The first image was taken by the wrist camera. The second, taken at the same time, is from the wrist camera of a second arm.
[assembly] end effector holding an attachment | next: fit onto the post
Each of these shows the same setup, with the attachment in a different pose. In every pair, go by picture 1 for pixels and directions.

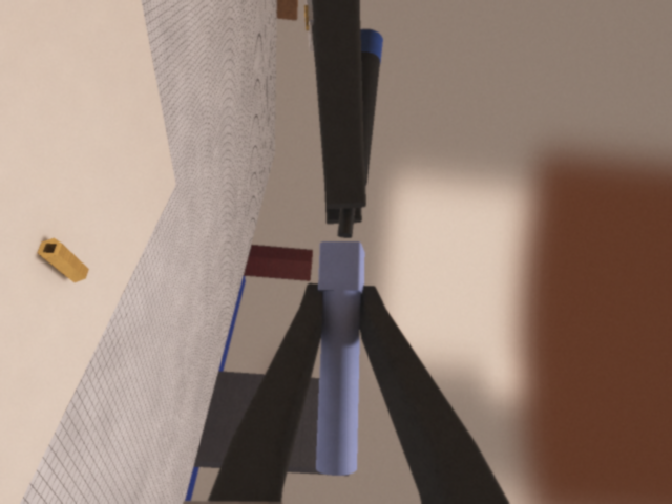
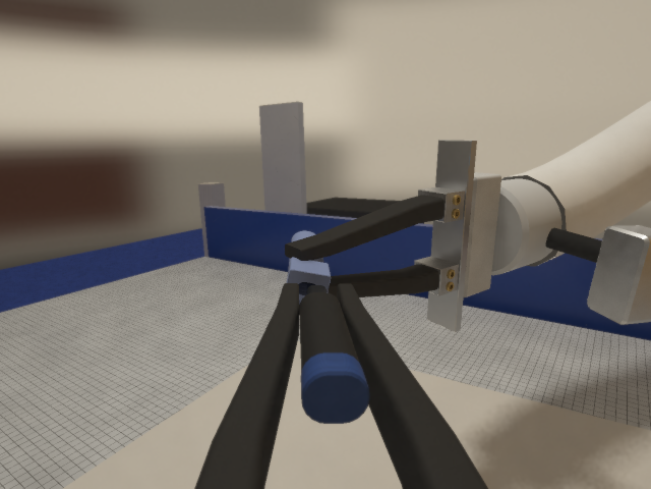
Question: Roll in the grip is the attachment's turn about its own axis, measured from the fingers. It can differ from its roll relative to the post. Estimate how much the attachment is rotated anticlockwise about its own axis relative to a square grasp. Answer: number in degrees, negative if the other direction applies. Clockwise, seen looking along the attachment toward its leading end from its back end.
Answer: 12
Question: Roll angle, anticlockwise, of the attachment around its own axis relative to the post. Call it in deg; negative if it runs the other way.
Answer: 9
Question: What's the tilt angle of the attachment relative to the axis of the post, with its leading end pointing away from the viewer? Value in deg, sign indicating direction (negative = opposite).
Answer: 1
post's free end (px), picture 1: (344, 235)

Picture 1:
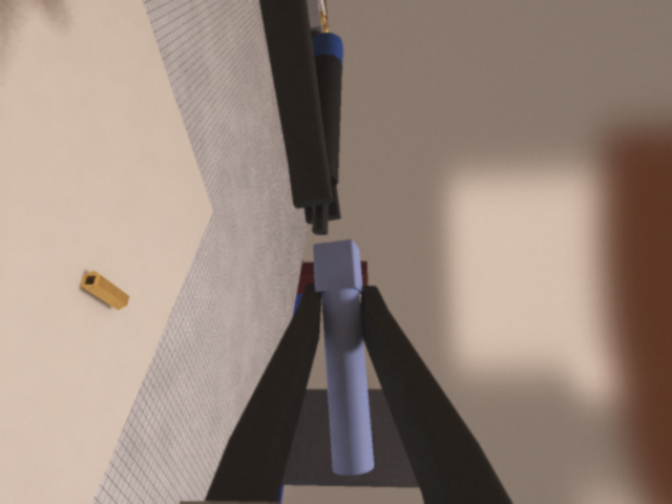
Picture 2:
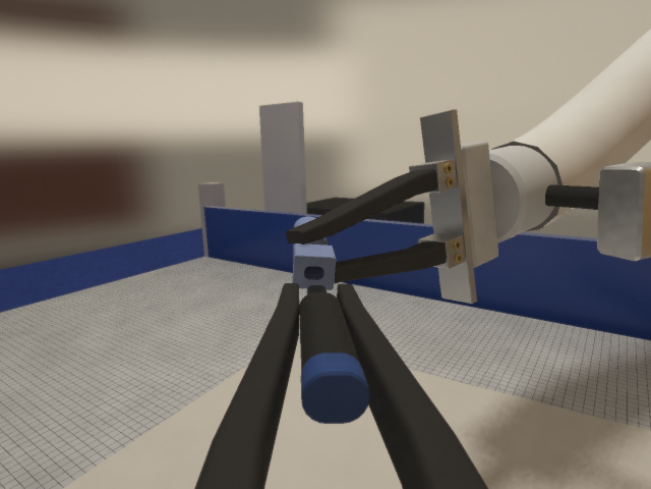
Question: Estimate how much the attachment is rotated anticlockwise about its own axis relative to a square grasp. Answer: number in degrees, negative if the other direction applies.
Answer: 14
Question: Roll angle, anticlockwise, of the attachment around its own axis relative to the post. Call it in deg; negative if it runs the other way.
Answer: 3
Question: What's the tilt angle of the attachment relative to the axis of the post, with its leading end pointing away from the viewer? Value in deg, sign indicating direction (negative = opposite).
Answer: 1
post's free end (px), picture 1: (319, 232)

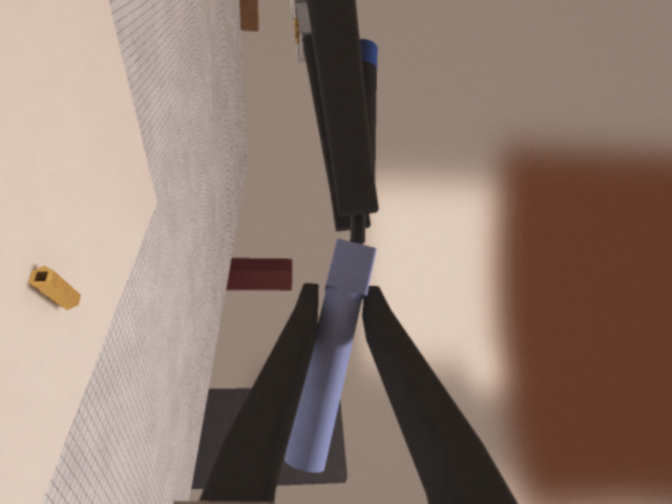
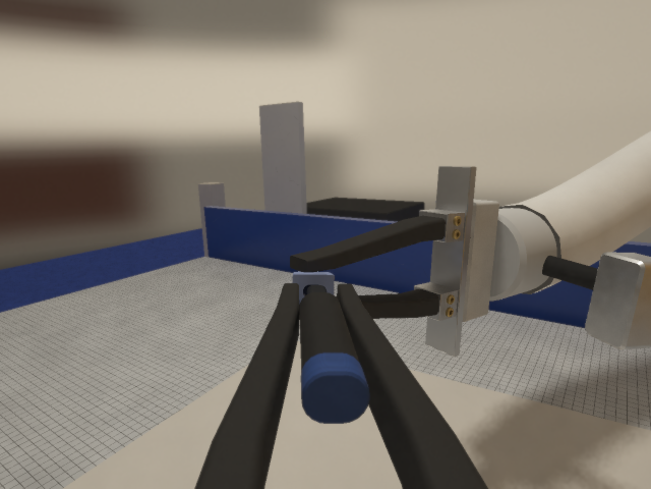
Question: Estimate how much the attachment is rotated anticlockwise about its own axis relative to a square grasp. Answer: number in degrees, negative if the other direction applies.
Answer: 0
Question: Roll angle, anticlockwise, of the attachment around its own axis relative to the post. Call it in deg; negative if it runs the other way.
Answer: 0
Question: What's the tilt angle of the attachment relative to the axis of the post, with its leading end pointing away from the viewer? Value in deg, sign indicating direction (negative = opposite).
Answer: 2
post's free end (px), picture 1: (357, 241)

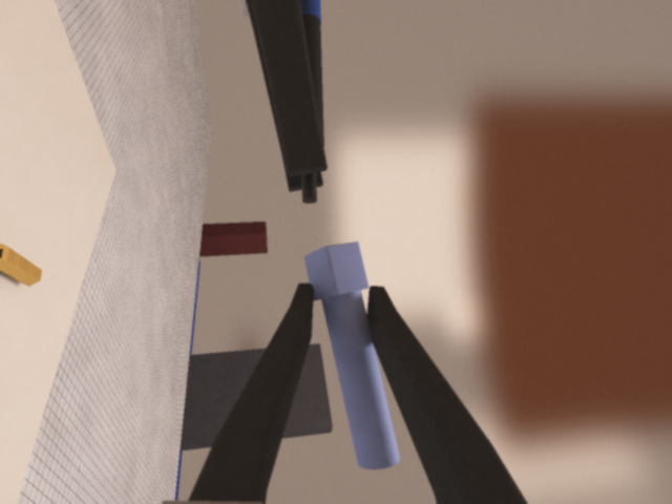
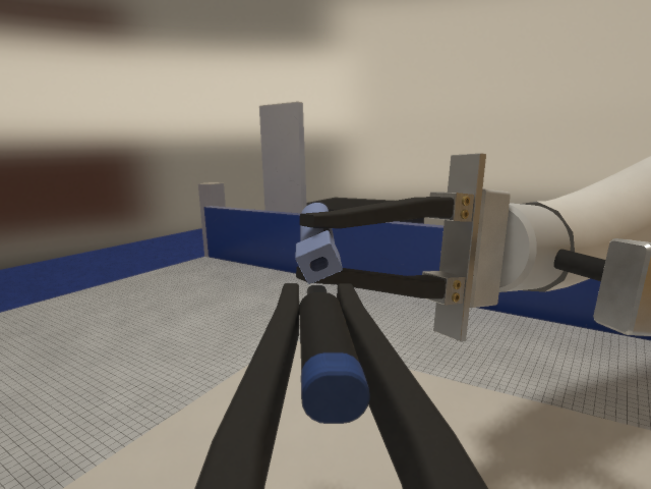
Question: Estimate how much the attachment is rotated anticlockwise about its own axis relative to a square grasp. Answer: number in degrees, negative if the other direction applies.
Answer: -29
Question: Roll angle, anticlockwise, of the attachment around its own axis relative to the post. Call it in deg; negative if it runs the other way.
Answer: -26
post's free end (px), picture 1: (309, 201)

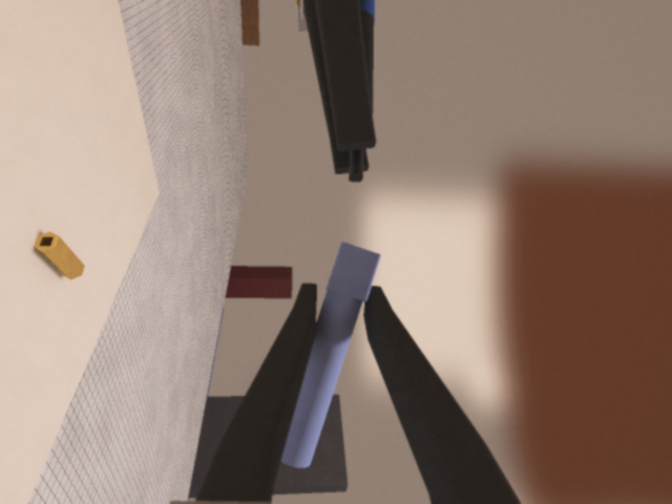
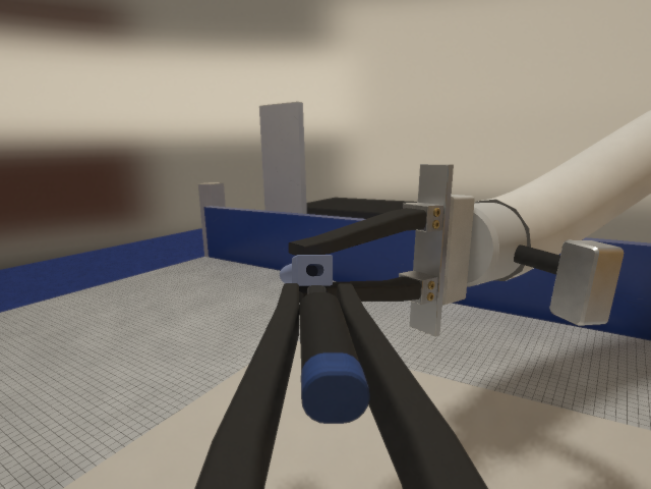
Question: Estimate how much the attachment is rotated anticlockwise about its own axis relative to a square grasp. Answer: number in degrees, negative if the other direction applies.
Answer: 1
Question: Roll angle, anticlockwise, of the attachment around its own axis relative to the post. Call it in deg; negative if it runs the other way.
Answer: 0
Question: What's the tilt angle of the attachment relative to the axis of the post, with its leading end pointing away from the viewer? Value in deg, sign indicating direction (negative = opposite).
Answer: -7
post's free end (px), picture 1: (355, 178)

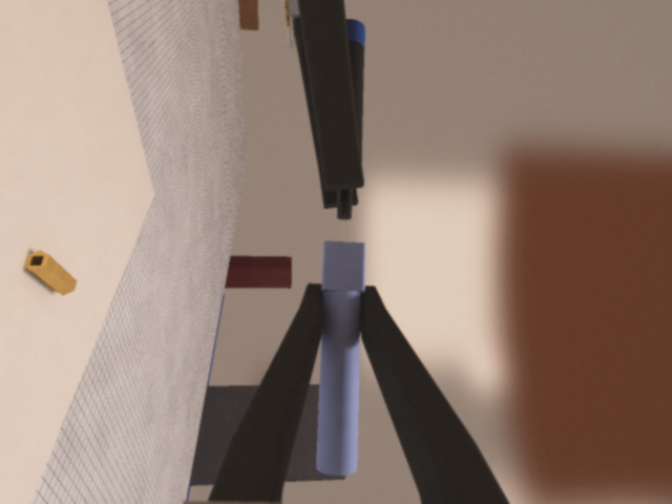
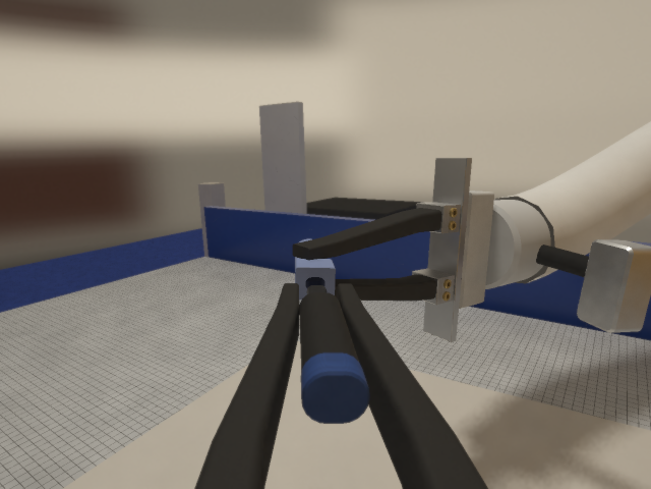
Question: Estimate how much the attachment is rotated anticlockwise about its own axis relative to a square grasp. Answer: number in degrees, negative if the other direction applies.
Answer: 0
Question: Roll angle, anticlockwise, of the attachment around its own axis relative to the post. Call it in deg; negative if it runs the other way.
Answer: 0
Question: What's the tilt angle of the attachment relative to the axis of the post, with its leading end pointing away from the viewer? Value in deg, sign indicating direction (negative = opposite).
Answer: 0
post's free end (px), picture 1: (344, 217)
